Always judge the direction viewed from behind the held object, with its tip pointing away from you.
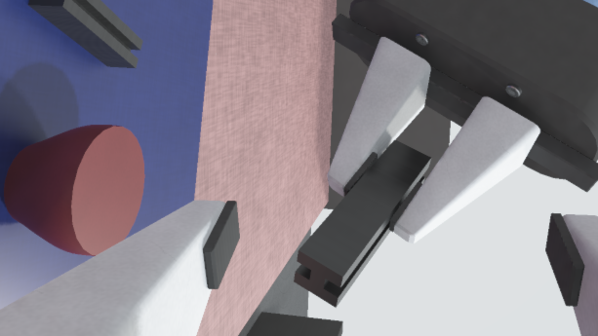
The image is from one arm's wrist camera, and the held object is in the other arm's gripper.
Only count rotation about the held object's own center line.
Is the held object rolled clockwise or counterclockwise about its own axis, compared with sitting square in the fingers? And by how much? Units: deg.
clockwise, 5 degrees

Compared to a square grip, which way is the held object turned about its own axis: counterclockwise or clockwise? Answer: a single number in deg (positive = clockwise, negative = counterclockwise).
5
